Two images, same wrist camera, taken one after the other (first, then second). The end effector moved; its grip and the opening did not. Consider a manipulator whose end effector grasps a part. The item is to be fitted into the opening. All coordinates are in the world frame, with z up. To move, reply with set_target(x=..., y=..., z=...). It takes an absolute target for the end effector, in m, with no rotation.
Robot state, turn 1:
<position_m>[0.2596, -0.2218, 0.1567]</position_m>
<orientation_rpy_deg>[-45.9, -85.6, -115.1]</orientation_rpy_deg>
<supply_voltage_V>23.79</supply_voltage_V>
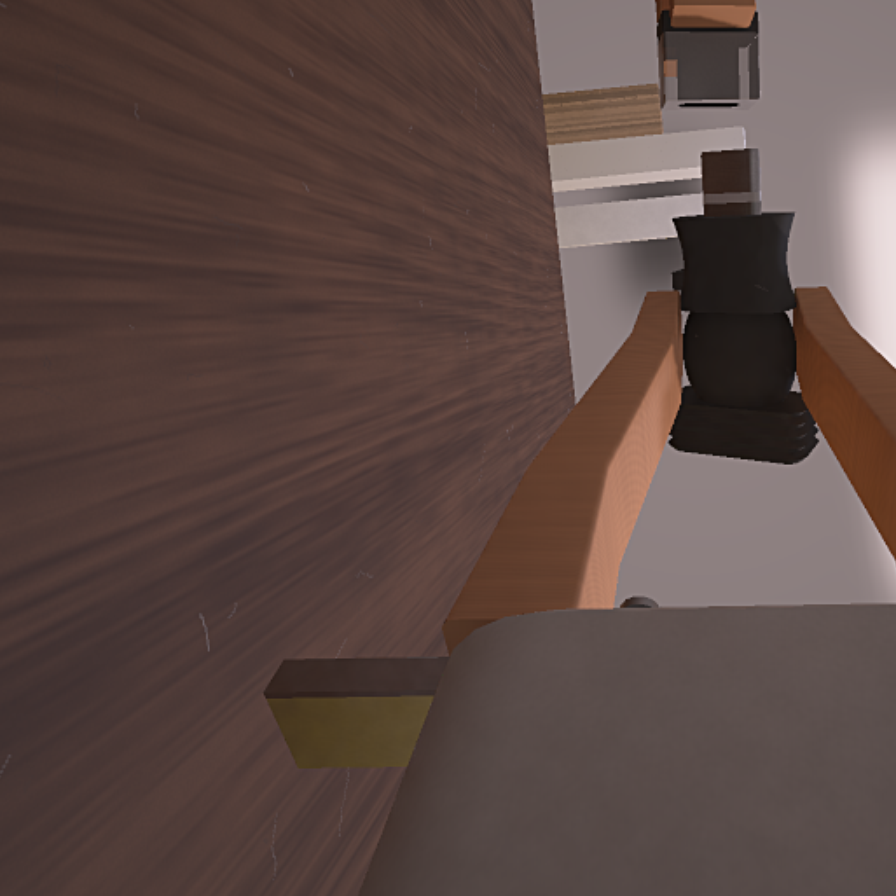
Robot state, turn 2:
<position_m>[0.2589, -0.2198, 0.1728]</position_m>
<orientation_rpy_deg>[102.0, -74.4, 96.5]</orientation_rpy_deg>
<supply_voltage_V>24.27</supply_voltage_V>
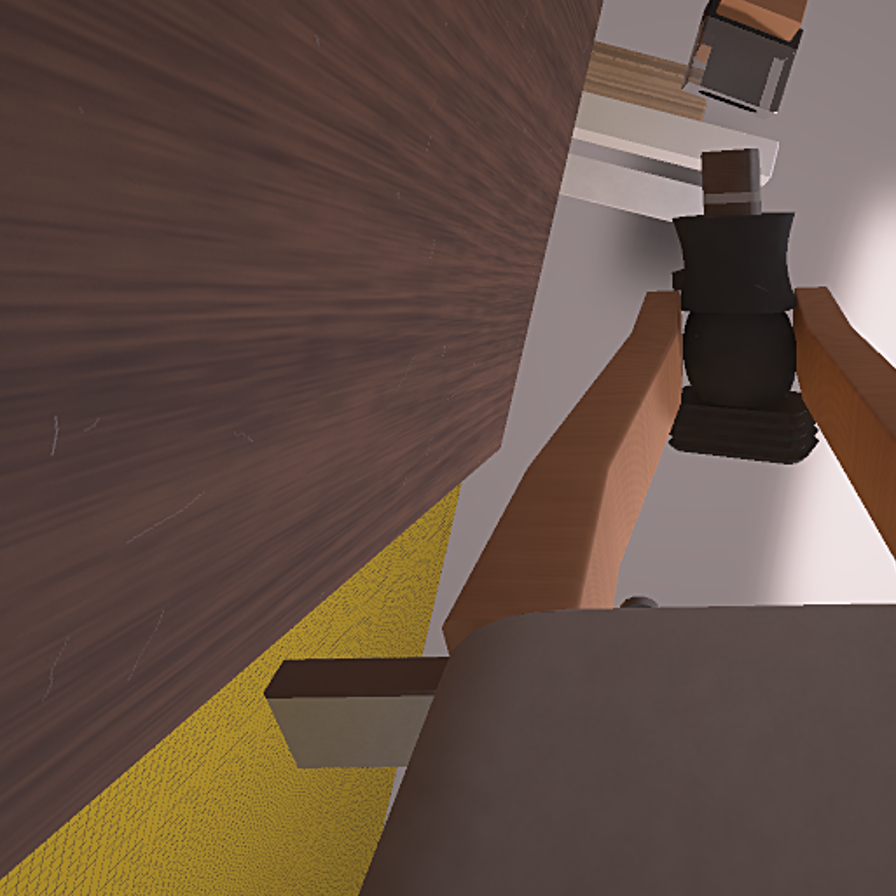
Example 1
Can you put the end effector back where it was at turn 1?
set_target(x=0.2596, y=-0.2218, z=0.1567)
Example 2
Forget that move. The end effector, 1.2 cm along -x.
set_target(x=0.2469, y=-0.2198, z=0.1728)
